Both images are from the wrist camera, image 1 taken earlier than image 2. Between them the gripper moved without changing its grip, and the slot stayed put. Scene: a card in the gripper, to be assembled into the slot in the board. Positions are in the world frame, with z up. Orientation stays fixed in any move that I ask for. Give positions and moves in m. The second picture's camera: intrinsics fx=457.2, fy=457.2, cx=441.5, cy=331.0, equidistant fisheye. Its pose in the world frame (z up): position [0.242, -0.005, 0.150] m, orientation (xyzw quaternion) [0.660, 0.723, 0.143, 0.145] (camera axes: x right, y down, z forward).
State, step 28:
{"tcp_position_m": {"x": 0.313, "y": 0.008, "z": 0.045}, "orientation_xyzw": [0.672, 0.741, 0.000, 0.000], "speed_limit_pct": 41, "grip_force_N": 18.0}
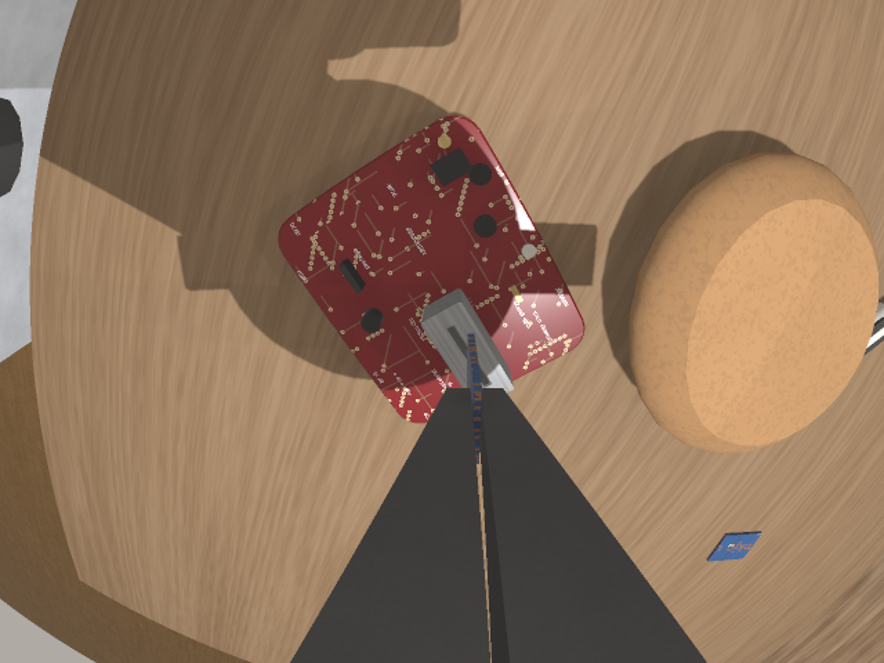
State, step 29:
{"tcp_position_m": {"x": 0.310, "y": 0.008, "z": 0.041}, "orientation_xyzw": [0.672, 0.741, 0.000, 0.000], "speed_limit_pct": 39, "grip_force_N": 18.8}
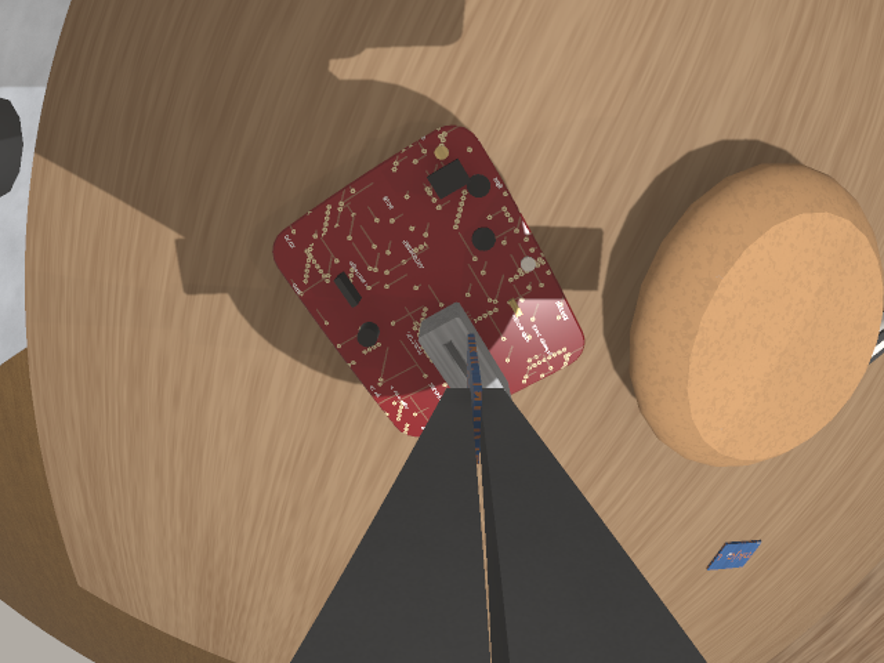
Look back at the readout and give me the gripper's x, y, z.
{"x": 0.310, "y": 0.008, "z": 0.041}
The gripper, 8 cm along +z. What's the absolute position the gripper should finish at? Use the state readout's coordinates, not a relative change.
{"x": 0.310, "y": 0.008, "z": 0.121}
